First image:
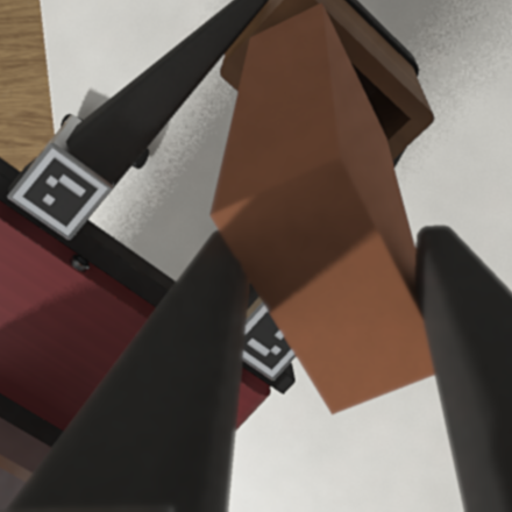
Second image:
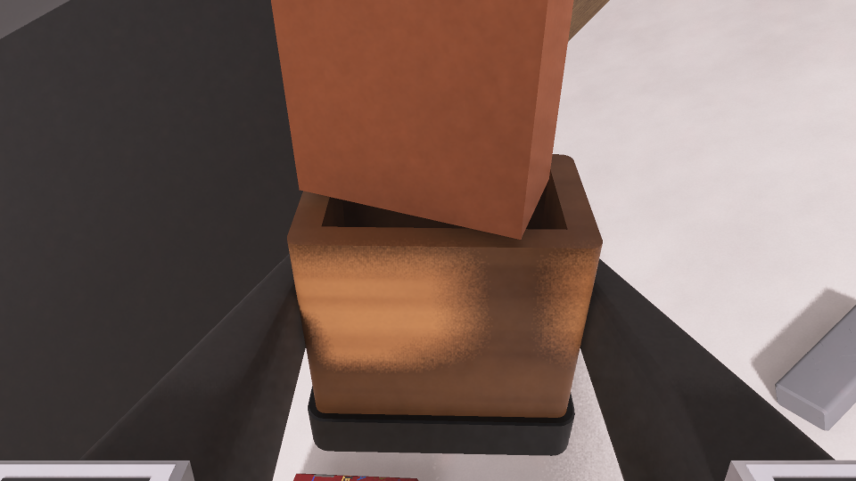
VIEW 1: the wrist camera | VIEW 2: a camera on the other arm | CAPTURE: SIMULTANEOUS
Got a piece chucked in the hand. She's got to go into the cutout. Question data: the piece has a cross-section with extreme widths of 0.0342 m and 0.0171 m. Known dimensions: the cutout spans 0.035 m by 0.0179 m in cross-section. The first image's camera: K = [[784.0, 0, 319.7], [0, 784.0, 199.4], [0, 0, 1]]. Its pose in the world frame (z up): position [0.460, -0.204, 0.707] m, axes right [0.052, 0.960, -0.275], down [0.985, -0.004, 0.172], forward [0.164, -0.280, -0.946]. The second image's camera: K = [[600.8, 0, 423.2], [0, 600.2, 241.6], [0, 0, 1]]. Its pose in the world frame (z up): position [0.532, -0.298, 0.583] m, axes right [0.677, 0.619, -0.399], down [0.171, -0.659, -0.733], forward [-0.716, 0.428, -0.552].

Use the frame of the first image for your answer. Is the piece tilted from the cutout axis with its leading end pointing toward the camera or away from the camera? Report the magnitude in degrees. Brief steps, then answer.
If it were straight, the piece would be seen about 18° from end-on
It's seen about 18° from end-on
Its tail end leans 18 - 18 = 0°
=> 0°
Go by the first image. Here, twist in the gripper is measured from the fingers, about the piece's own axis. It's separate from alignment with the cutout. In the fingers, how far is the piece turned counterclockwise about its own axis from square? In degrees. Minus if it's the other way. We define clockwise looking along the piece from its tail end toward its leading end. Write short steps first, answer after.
Across its leading end, its midline runs from (285, 105) to (355, 73)
Square in the fingers, that would run from (281, 90) to (359, 88)
So it's rolled about 25° counterclockwise
=> 25
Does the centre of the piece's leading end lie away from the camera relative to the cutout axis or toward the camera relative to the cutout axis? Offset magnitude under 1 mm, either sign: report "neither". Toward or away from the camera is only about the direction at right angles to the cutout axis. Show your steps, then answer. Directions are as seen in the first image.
The first image: leading end at (320, 89), cutout at (328, 95)
The second image: leading end at (425, 184), cutout at (443, 194)
Let g be the gap along the axis, d the offset away from the first image's camera, and s the offset to the right in the first image
s ≈ -1.7 mm
In the first image it looks -1.5 mm out along the axis: 0.32 g + 0.95 d + 0.01 s = -1.5
In the second image it looks 1.5 mm out along the axis: 0.85 g - 0.35 d + 0.4 s = 1.5
Solving: g = 1.7 mm, d = -2.1 mm
=> toward
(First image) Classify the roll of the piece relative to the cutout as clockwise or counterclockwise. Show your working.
Across its leading end, its midline runs from (285, 105) to (355, 73)
Matched to the cutout, that would run from (294, 116) to (347, 62)
So it's rolled about 21° clockwise
=> clockwise
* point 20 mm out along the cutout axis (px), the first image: (332, 127)
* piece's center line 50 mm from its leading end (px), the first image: (327, 184)
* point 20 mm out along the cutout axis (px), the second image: (446, 68)
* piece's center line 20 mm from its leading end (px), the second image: (425, 54)
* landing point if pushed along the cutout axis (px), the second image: (425, 193)
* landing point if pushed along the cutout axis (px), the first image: (320, 87)
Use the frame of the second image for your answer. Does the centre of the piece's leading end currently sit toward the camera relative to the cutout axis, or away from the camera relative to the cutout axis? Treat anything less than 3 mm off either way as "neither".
neither
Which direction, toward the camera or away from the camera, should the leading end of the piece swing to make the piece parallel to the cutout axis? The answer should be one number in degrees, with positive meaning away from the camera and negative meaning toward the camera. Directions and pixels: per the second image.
0
